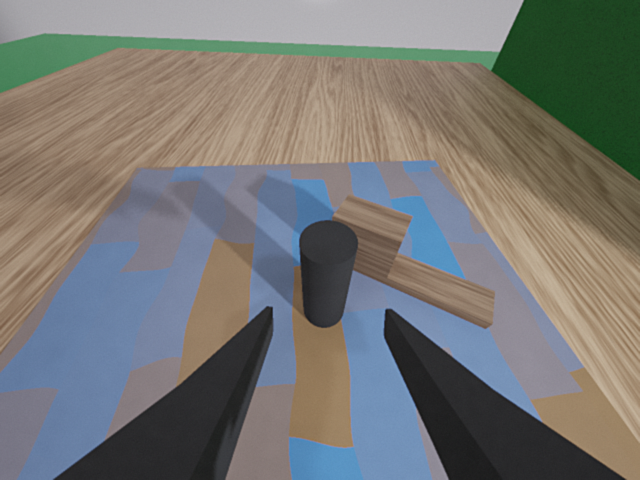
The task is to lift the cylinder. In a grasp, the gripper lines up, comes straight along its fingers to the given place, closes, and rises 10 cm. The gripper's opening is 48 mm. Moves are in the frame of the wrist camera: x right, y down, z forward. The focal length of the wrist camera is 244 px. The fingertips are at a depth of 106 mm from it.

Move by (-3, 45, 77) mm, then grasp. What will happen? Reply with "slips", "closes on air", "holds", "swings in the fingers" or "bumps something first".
closes on air

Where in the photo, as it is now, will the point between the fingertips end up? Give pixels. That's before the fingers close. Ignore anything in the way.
(320, 346)

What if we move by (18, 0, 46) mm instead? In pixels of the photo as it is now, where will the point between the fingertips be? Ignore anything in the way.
(354, 296)

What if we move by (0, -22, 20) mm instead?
(327, 264)
